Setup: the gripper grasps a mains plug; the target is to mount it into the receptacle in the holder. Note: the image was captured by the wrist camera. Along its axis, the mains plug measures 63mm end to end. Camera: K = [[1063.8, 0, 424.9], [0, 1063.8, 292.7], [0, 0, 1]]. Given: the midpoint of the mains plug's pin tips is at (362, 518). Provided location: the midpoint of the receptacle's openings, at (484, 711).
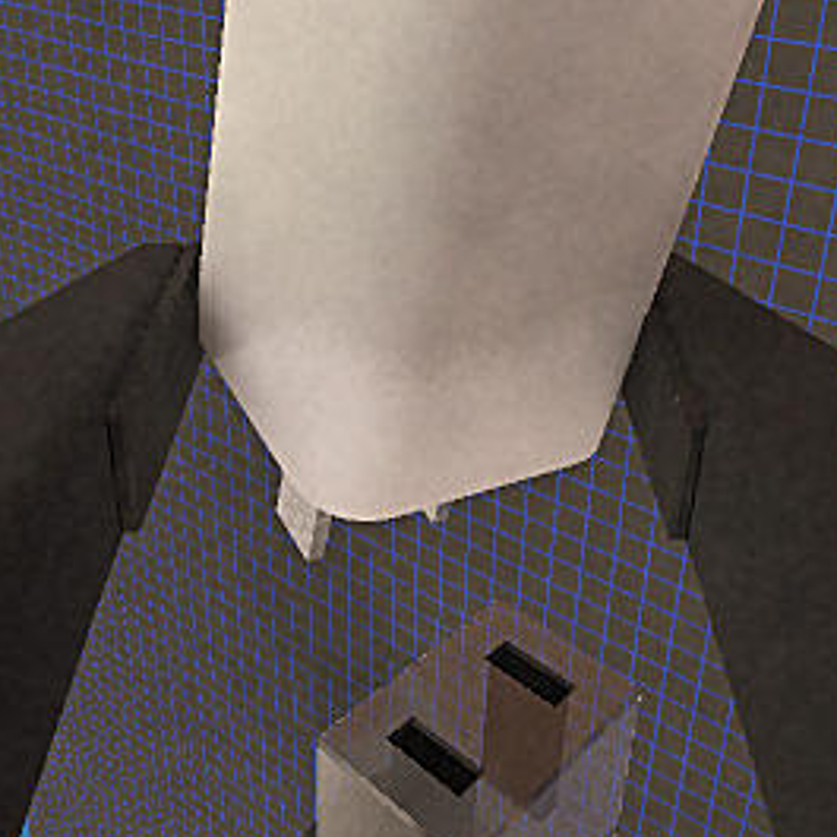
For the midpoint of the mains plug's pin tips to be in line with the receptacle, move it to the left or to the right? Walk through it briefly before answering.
Tip at (362, 518), receptacle at (484, 711)
Gap along the axis ≈ 11.8 mm
Pushed straight in, it lands at (360, 618)
Its miss has a component of 128.0 px to the left
Scale that way ≈ 11.06 px/mm
Offset = 128.0 / 11.06 = 11.6 mm
Final answer: Right

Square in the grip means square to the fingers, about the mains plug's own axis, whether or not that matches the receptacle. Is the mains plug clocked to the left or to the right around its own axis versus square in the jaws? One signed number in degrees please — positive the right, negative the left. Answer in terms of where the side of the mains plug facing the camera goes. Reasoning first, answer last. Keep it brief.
Across its tip, its midline runs from (291, 538) to (428, 499)
Square in the fingers, that would run from (283, 507) to (439, 529)
So it's rolled about 31° to the right
Final answer: 31

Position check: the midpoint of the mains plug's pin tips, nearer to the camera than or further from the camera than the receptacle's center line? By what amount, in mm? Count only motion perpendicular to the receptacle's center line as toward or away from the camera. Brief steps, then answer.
Tip at (362, 518), receptacle at (484, 711)
Gap along the axis ≈ 11.8 mm
Pushed straight in, it lands at (360, 618)
Its miss has a component of 85.9 px further from the camera
Scale that way ≈ 8.22 px/mm
Offset = 85.9 / 8.22 = 10.5 mm
Final answer: 10.5 mm further

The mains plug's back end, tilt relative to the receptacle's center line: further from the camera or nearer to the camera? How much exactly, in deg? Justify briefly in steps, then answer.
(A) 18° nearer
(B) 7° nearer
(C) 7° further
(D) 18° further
If it were straight, the mains plug would be seen about 53° from end-on
It's seen about 46° from end-on
Its back end leans 53 - 46 = 7° nearer to the camera, so its tip points further from the camera
Final answer: B

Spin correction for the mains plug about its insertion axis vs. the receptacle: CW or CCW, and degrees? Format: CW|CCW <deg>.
CCW 15

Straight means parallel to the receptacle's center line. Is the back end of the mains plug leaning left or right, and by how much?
Right, 9°

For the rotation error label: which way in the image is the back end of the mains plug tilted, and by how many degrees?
Right, 9°

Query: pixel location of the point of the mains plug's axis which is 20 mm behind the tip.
(402, 339)

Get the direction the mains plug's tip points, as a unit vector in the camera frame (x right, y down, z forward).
[-0.19, 0.83, 0.53]
